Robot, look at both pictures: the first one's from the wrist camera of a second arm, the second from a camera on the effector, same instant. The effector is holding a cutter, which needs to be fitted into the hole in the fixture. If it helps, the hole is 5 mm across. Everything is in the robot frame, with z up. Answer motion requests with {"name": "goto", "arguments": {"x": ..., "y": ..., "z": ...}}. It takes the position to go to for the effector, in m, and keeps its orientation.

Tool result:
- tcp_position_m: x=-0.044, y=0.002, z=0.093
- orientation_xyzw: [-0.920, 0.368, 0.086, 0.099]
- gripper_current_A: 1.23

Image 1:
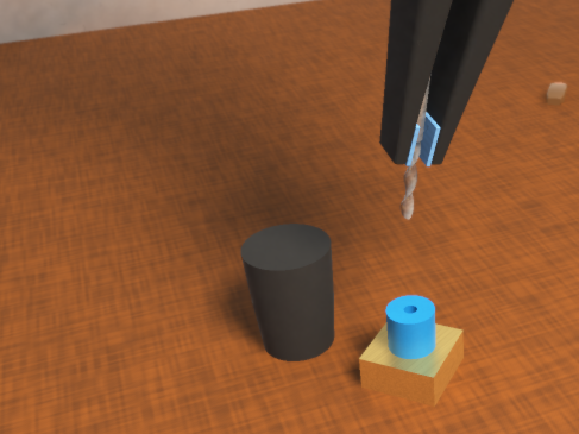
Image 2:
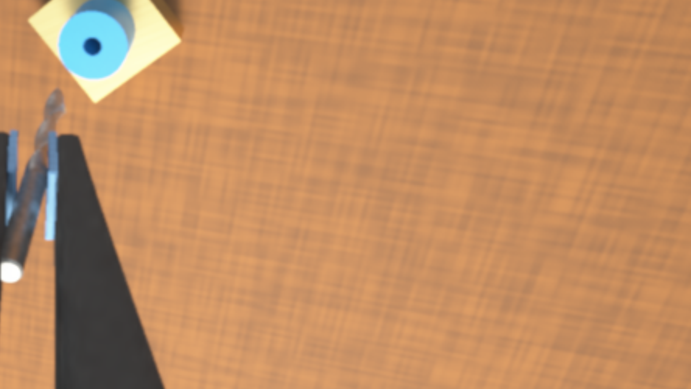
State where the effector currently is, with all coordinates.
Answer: x=-0.044, y=0.002, z=0.093

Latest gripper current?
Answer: 1.23 A

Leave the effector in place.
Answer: {"name": "goto", "arguments": {"x": -0.044, "y": 0.002, "z": 0.093}}
